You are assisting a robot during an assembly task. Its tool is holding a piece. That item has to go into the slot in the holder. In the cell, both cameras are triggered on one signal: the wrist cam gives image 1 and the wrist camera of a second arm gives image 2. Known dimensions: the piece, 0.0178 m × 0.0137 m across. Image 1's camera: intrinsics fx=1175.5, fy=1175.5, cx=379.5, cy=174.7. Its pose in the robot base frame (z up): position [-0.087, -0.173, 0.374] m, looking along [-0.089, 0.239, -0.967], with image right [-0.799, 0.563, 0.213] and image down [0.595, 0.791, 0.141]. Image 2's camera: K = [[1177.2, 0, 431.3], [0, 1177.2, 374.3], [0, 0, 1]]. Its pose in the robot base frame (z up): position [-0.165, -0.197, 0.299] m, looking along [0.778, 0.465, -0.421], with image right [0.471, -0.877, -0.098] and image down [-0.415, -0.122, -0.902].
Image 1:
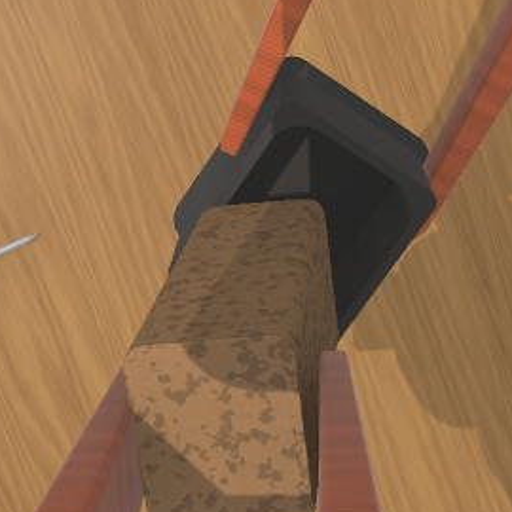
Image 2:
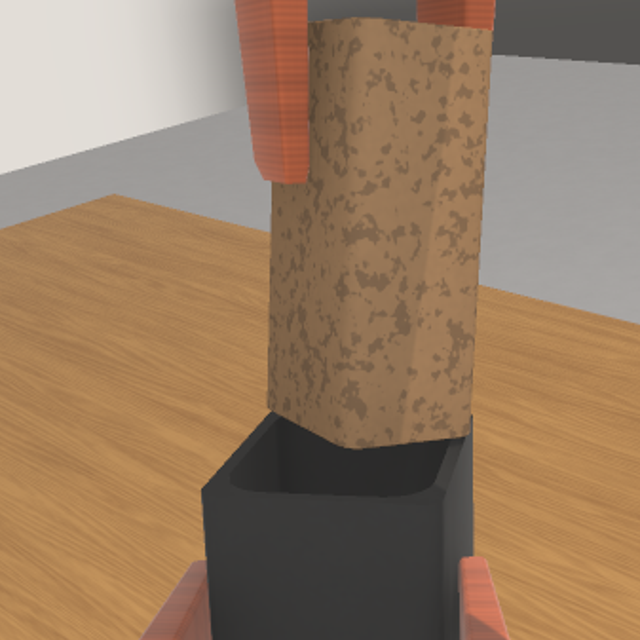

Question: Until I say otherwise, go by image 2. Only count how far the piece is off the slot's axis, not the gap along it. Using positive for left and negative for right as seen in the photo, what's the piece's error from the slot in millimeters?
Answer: -1.7 mm
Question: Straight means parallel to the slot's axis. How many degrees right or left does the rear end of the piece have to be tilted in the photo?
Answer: 3.9° left.
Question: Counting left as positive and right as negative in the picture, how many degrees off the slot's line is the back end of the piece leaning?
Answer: -3.9°
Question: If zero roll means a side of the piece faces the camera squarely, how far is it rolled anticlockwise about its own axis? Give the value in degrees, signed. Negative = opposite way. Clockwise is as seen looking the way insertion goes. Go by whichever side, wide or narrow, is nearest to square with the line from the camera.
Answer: 29.9
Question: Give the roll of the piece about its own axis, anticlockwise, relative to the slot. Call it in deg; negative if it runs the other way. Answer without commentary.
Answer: 40.6
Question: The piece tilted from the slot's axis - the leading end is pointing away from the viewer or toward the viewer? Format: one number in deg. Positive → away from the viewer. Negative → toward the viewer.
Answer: -4.0
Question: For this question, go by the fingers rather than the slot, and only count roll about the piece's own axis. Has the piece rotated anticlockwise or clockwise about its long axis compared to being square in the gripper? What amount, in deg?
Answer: 5.2° anticlockwise
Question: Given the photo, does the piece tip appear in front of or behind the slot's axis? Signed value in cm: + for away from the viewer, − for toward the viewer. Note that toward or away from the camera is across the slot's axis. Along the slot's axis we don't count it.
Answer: 0.54
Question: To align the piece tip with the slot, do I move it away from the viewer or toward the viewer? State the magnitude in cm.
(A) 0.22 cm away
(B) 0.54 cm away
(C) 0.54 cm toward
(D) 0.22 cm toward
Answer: C
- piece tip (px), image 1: (269, 279)
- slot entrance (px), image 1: (302, 238)
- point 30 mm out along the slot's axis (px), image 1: (304, 342)
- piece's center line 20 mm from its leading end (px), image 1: (246, 357)
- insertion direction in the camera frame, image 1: [-0.07, -0.24, 0.97]
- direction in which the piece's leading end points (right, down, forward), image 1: [0.02, -0.28, 0.96]
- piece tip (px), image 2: (365, 419)
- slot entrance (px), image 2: (348, 449)
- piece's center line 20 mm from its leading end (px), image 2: (373, 208)
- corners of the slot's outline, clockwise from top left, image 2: (284, 409), (460, 415), (428, 499), (215, 490)
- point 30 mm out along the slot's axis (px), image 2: (336, 112)
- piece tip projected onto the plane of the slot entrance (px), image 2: (365, 429)
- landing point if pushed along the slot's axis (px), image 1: (270, 276)
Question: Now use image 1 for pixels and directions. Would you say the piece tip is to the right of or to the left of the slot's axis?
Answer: left
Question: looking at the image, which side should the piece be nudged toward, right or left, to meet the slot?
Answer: right
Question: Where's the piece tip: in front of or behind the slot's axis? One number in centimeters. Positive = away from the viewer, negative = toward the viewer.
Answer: 0.45
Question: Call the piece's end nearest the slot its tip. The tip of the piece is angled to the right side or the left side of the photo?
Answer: It is angled to the right side.
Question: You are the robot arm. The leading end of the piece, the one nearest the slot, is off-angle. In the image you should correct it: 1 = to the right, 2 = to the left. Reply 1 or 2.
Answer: 2
